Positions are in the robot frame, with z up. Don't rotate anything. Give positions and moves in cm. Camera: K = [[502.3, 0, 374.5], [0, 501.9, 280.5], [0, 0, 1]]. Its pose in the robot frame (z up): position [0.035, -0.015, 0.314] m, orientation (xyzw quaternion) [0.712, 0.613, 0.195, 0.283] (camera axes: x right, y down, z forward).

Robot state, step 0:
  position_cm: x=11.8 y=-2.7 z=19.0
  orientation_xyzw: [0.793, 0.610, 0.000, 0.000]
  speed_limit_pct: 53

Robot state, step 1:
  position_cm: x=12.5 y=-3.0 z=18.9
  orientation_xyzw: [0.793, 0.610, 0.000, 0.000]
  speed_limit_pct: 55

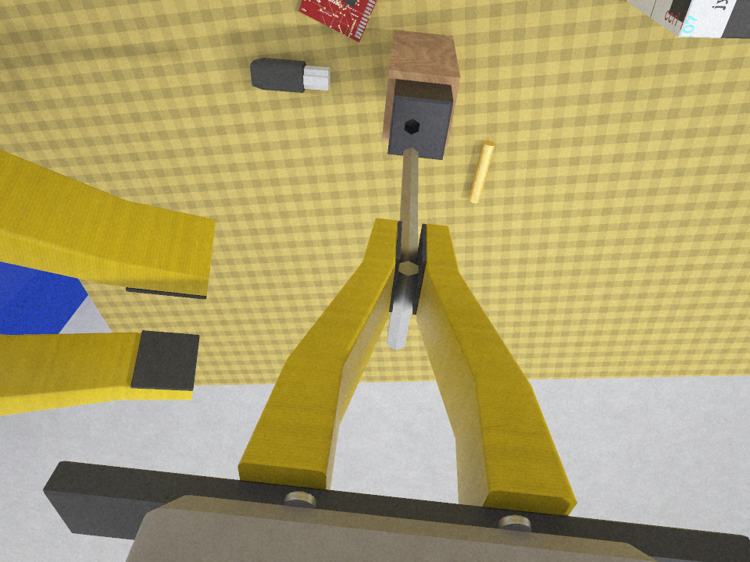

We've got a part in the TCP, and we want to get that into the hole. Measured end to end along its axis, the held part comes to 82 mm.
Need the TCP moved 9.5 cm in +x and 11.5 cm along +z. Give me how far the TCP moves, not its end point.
x=9.5 y=0.0 z=11.5
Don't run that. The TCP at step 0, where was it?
x=11.8 y=-2.7 z=19.0
